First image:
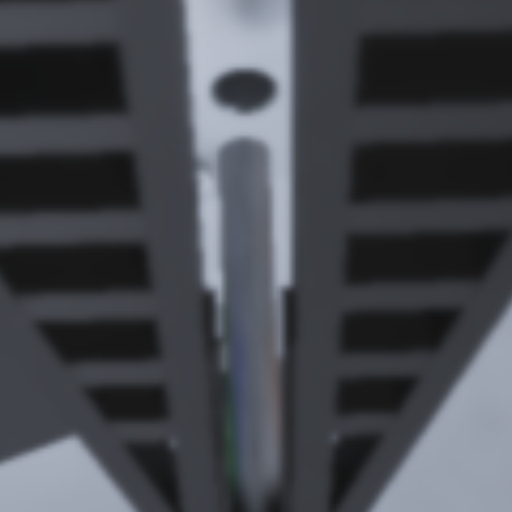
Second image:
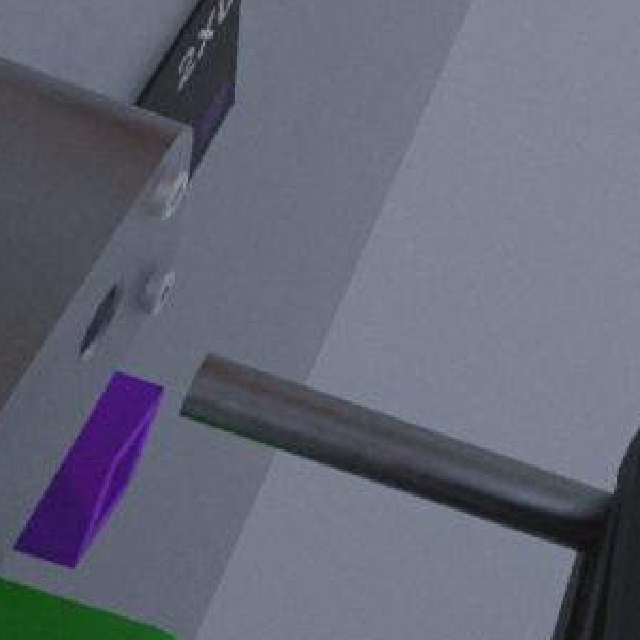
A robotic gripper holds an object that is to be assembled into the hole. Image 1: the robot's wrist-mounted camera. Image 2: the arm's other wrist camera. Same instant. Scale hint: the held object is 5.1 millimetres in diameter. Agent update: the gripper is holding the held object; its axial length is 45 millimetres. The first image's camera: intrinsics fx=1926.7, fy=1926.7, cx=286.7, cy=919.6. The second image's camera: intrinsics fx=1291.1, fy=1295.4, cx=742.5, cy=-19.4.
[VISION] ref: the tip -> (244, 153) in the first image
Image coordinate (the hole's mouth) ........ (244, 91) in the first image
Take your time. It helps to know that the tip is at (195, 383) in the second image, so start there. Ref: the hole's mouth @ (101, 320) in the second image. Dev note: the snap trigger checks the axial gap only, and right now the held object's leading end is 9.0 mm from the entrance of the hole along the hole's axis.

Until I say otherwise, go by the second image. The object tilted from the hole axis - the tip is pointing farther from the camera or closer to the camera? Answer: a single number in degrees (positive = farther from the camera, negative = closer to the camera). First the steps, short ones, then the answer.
If it were straight, the object would be seen about 83° from end-on
It's seen about 83° from end-on
Its back end leans 83 - 83 = 0°
=> 0
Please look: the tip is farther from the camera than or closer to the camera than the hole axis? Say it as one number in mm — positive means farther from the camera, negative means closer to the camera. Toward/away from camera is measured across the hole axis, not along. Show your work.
The second image: tip at (195, 383), hole at (101, 320)
The first image: tip at (244, 153), hole at (244, 91)
Let g be the gap along the axis, d the offset away from the second image's camera, and s the offset downward in the second image
s ≈ 2.1 mm
In the second image it looks 8.5 mm out along the axis: 0.98 g + 0.19 d = 8.5
In the first image it looks -0.2 mm across the axis (right is positive): -0.66 d - 0.75 s = -0.2
Solving: g = 9.1 mm, d = -2.1 mm
=> -2.1
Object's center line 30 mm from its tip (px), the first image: (253, 440)
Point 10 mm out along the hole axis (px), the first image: (247, 181)
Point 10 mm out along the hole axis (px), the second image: (222, 362)
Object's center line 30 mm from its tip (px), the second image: (548, 506)
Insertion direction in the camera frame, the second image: [-0.92, -0.38, -0.14]
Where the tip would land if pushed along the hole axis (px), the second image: (83, 345)
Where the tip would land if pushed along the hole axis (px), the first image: (241, 71)
